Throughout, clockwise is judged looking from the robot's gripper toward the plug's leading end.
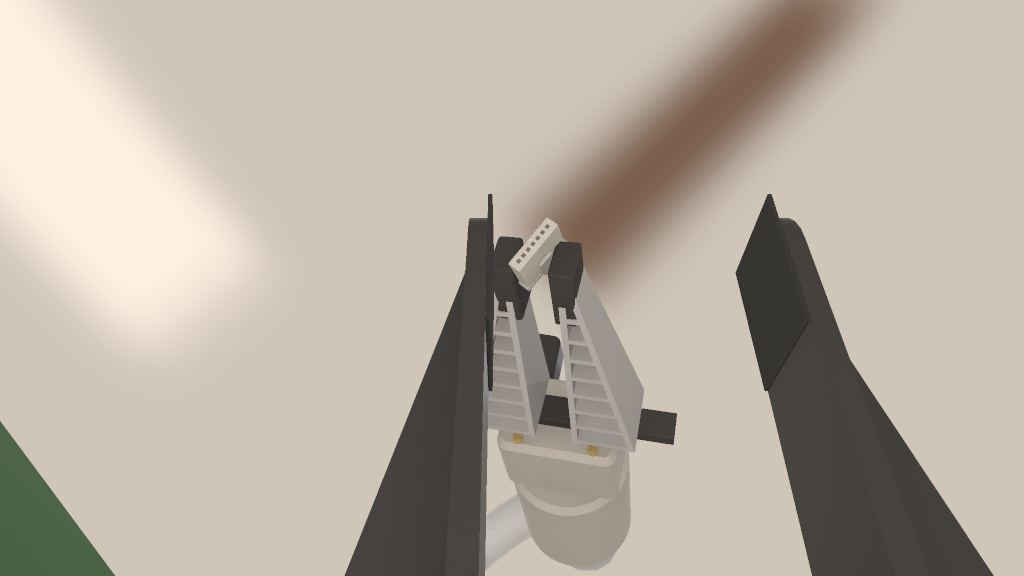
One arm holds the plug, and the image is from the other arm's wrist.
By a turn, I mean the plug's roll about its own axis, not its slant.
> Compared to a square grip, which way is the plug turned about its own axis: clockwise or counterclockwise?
Counterclockwise
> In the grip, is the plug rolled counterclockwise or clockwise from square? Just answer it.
Counterclockwise
